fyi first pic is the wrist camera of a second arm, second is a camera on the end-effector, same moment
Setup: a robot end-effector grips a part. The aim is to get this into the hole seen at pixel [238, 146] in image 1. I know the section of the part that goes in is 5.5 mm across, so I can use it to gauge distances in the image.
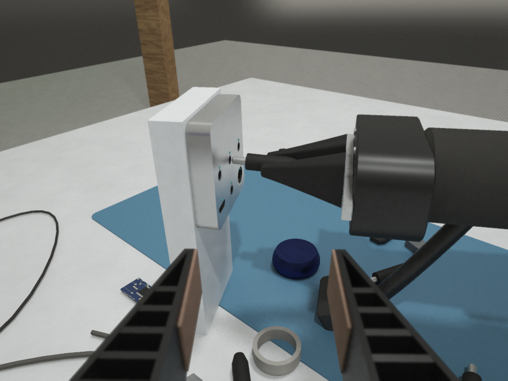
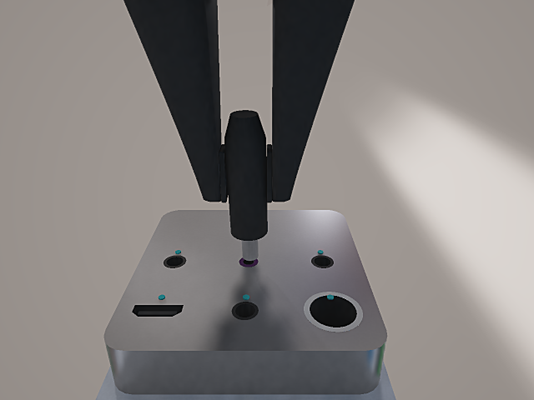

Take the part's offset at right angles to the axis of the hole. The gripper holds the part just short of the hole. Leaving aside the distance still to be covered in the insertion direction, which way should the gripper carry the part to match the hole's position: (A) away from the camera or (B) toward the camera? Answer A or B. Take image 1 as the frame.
A
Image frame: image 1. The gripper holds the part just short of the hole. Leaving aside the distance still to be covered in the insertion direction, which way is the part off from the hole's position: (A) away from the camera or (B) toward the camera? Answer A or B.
B
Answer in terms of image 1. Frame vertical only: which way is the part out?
Toward the bottom
